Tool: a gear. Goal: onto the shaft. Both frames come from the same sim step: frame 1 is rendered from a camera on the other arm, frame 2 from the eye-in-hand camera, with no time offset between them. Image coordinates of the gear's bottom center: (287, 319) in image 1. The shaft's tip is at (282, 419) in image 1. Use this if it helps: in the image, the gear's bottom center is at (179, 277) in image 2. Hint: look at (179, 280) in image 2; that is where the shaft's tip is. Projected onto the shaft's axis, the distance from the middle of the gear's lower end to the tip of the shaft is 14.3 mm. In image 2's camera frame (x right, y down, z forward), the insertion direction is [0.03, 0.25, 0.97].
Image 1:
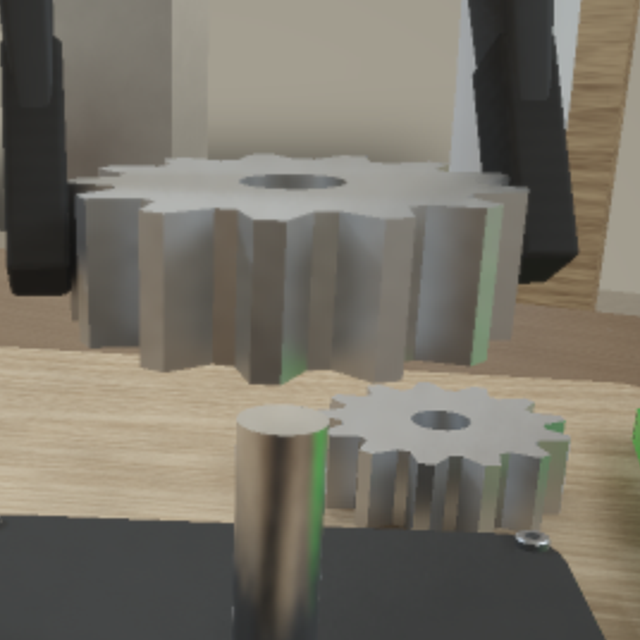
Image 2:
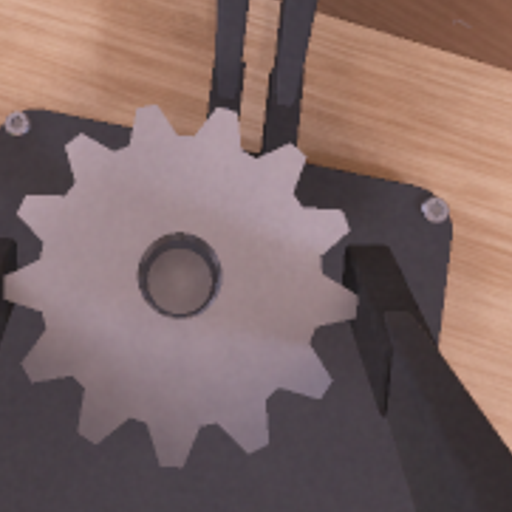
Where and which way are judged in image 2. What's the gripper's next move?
It's lined up and straight, so guide it straight on.
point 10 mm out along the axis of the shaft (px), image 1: (285, 349)
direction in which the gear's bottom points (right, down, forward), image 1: [0.01, 0.92, 0.38]
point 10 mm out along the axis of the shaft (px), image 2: (179, 279)
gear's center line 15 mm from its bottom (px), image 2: (179, 275)
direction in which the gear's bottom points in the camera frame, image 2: [0.03, 0.25, 0.97]
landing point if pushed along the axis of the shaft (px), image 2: (179, 279)
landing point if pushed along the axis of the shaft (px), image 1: (283, 420)
